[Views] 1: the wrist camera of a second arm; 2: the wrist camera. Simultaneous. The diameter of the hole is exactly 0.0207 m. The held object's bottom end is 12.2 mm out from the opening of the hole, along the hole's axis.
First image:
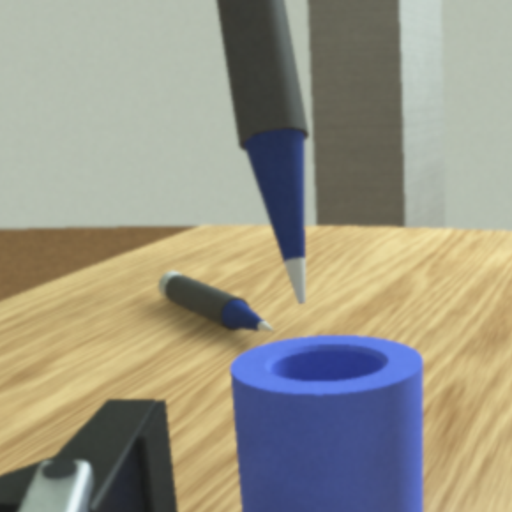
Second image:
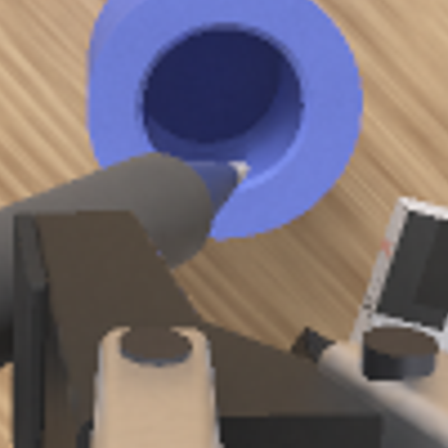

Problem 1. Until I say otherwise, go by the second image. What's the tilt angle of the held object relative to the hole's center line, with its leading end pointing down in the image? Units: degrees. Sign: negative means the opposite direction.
2

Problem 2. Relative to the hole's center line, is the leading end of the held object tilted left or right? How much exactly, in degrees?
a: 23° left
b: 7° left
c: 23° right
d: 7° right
c

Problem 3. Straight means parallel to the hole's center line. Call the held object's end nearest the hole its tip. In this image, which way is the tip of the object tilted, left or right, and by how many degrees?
Right, 23 degrees

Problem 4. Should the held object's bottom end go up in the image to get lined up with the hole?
Yes

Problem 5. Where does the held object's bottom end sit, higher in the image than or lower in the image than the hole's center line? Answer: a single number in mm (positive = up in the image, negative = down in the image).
-5.3

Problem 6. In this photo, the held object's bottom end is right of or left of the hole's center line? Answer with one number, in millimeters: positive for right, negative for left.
2.0
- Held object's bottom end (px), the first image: [301, 302]
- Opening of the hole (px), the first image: [326, 361]
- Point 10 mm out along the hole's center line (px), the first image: [324, 308]
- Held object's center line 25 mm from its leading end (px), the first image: [278, 167]
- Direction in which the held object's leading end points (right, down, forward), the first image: [0.17, 0.98, -0.04]
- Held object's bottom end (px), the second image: [244, 168]
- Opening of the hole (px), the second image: [222, 108]
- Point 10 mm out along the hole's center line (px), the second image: [228, 123]
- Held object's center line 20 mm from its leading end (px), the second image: [188, 195]
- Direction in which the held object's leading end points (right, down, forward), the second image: [0.53, -0.17, 0.83]
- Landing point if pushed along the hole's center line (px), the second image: [235, 148]
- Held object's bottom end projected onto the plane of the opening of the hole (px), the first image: [304, 369]
